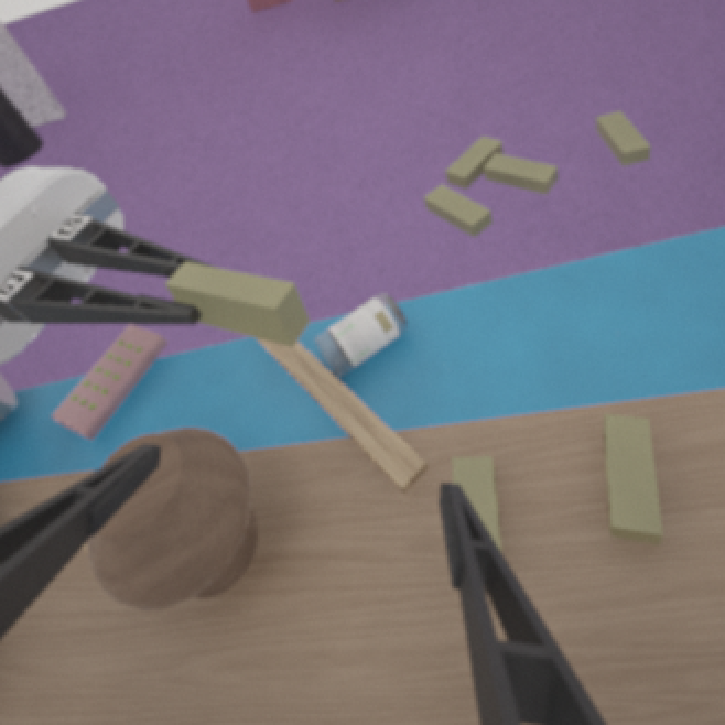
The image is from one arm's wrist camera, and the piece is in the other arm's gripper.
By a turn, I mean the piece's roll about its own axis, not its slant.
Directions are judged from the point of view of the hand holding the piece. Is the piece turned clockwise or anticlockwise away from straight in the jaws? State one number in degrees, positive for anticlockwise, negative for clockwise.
6
